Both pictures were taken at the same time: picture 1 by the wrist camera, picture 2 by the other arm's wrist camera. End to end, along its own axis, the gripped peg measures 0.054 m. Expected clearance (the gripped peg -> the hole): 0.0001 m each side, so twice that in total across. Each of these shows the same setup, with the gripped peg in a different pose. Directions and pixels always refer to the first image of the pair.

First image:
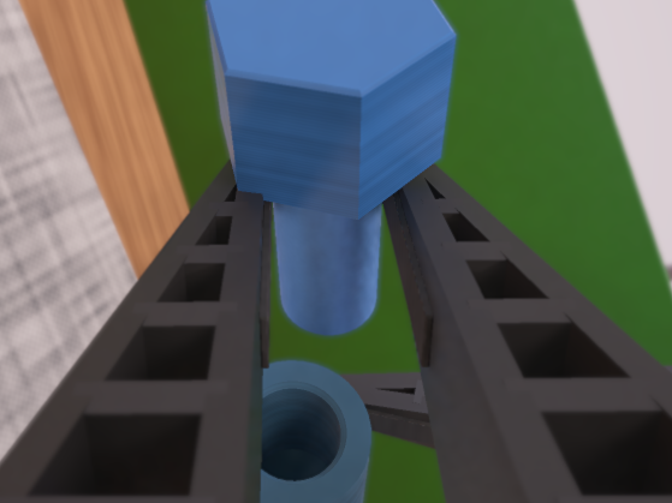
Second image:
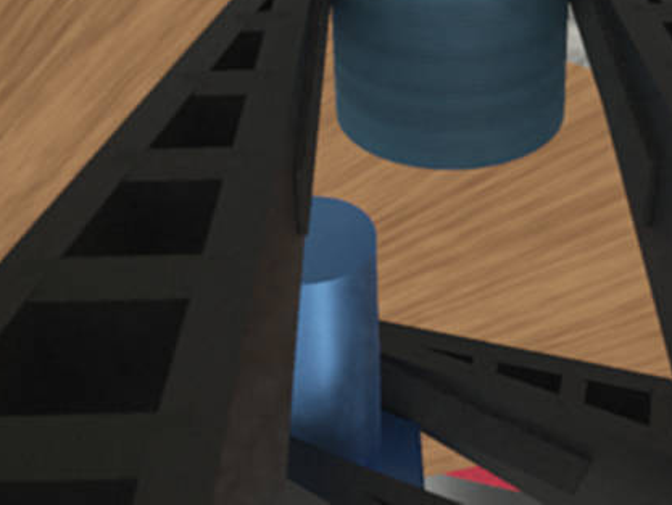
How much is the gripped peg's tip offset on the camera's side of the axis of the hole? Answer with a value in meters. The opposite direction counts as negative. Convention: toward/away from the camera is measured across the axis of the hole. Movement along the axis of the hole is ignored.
-0.0156

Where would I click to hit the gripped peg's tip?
(328, 294)

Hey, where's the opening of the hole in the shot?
(292, 430)

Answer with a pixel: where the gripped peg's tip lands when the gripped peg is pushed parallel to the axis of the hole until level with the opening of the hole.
(326, 347)

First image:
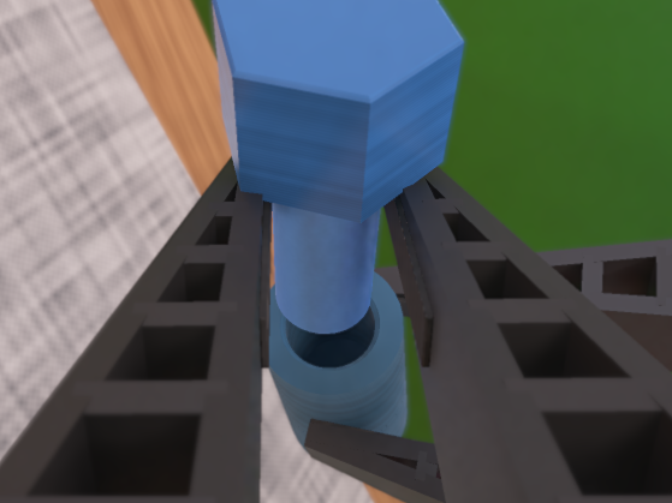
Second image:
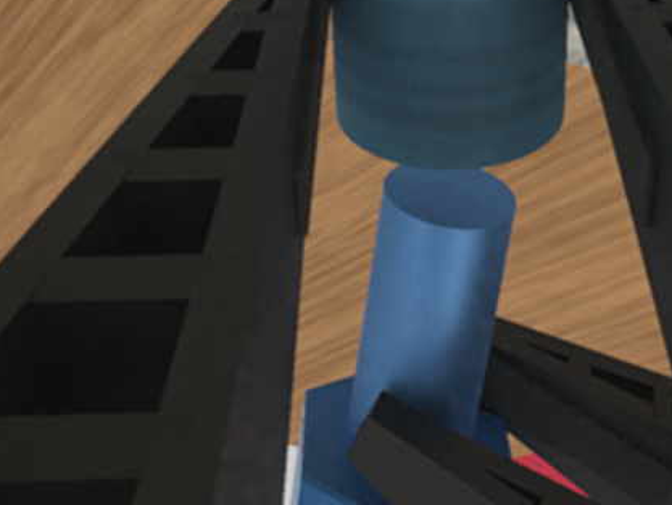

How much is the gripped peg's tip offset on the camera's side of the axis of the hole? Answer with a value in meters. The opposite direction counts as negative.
0.0000

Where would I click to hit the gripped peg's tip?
(323, 292)

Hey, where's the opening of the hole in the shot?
(329, 322)

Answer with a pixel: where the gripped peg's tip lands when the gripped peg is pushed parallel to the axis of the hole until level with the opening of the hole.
(329, 322)

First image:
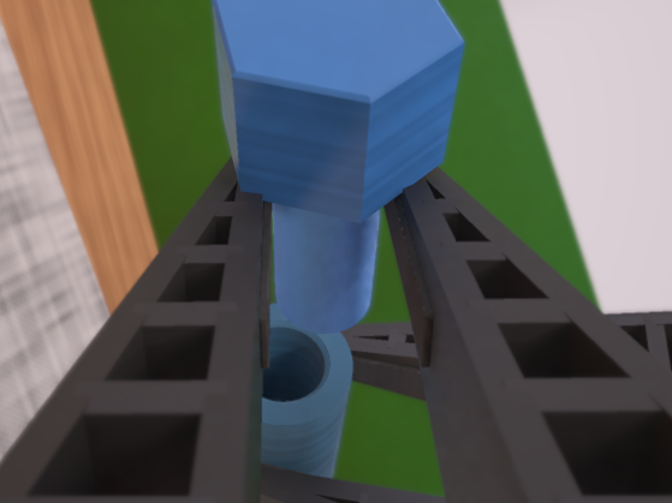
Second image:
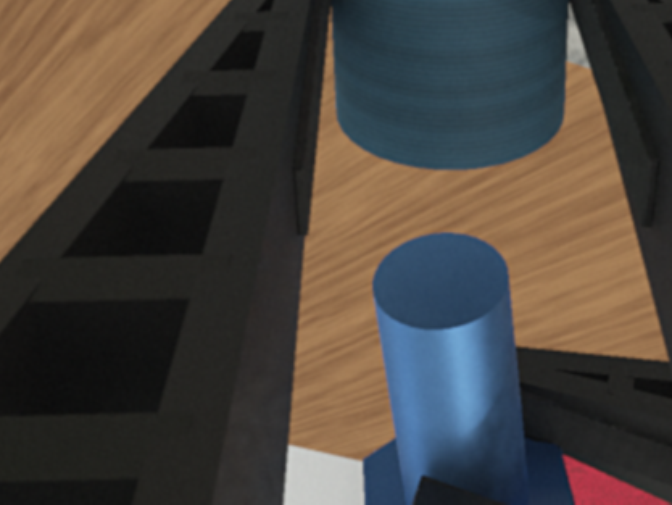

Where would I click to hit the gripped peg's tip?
(323, 292)

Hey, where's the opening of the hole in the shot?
(281, 359)

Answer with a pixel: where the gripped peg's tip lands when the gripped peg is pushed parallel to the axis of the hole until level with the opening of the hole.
(313, 361)
